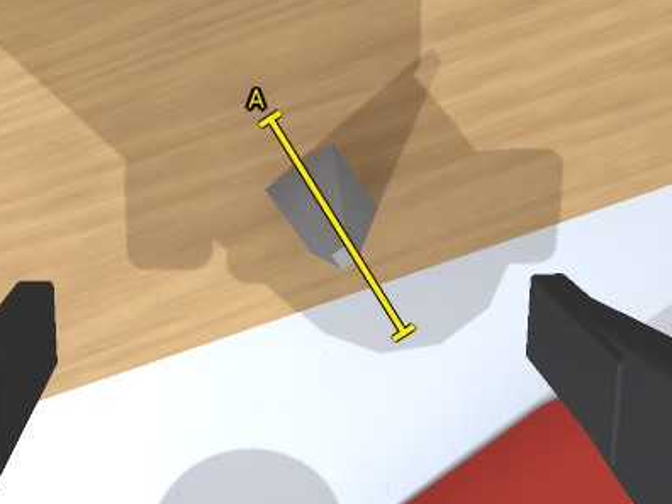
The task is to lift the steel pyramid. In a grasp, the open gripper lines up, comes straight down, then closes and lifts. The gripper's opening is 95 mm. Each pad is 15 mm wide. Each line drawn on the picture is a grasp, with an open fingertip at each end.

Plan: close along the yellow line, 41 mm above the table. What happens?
It's held firmly, and lifts cleanly.
